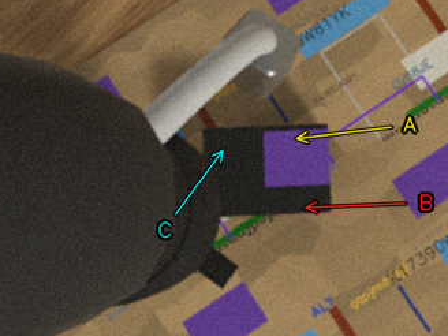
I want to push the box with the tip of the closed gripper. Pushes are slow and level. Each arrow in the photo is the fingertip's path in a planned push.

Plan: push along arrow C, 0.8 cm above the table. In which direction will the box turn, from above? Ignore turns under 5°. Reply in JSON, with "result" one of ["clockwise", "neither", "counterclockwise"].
{"result": "clockwise"}
